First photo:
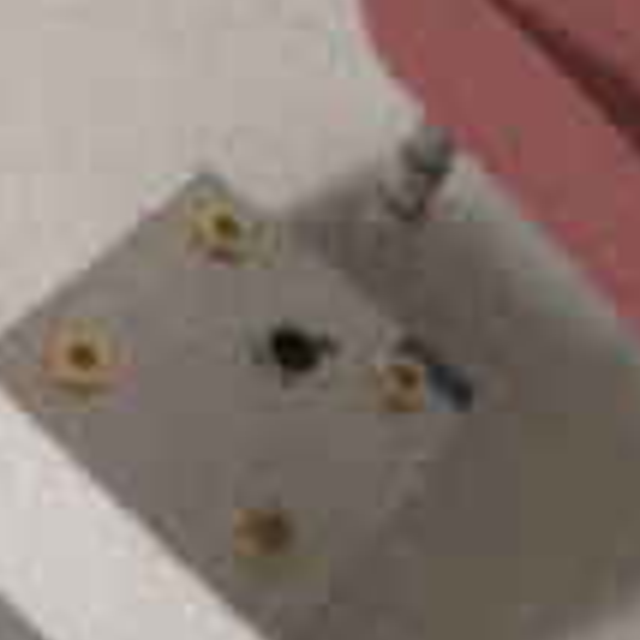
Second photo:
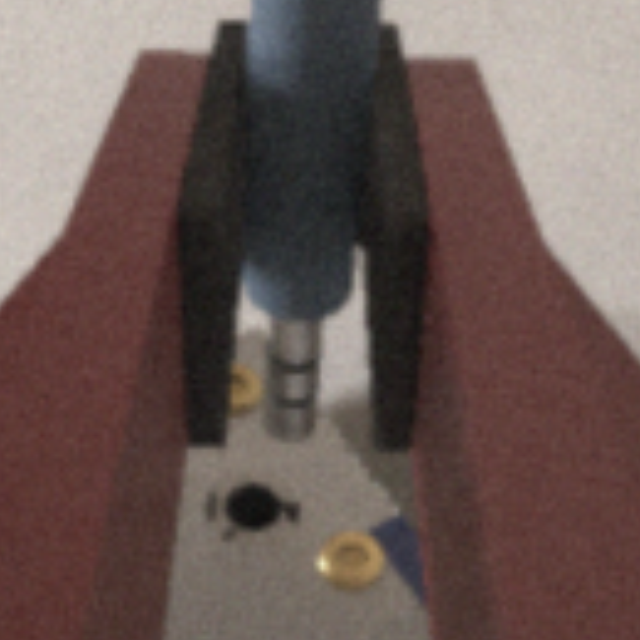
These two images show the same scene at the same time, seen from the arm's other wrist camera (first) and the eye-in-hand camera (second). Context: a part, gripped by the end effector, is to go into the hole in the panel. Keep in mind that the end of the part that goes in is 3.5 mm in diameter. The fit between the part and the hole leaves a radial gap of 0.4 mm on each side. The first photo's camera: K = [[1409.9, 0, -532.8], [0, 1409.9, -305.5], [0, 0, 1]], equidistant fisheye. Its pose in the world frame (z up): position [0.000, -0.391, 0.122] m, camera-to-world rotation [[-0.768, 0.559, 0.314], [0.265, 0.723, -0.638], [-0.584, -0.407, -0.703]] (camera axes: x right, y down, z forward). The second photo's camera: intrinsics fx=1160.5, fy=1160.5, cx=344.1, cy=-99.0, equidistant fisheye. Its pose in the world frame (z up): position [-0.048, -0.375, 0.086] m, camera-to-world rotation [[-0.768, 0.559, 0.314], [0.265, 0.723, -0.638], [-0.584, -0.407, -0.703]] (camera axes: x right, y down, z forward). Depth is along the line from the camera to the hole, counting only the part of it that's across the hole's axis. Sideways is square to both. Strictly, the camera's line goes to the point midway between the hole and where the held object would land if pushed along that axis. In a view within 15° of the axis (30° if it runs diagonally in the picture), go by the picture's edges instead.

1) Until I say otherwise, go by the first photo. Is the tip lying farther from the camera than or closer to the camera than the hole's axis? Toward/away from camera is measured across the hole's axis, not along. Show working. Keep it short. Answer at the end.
The first photo: tip at (375, 248), hole at (293, 350)
The second photo: tip at (289, 428), hole at (253, 507)
Let g be the gap along the axis, d the offset away from the first photo's camera, and s the offset to the right in the first photo
s ≈ 0.3 mm
In the first photo it looks 8.5 mm out along the axis: 0.7 g + 0.71 d = 8.5
In the second photo it looks 2.5 mm across the axis (right is positive): 0.85 d + 0.53 s = 2.5
Solving: g = 9.3 mm, d = 2.8 mm
Final answer: Farther
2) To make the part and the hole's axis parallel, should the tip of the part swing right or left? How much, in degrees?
Left, 5°
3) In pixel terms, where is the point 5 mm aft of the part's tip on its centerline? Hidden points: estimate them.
(407, 191)
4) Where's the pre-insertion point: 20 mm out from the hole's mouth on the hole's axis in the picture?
(434, 157)
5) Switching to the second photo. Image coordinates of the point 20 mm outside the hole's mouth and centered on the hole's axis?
(252, 352)
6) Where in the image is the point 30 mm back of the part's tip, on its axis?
(312, 62)
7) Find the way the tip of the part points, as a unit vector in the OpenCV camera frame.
[-0.07, 0.91, 0.41]
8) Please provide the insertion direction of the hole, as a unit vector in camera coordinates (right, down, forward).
[-0.06, 0.85, 0.52]
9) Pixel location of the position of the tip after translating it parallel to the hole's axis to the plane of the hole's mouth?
(286, 493)
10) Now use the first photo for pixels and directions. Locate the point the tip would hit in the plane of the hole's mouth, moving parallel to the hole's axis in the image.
(313, 330)
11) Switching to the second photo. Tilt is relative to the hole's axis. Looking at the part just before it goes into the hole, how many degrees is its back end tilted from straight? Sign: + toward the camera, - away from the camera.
-7°
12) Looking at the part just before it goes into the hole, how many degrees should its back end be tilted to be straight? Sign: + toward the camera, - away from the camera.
+7°
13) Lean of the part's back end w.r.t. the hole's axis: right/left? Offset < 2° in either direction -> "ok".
ok
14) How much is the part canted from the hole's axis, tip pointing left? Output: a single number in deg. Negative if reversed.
1
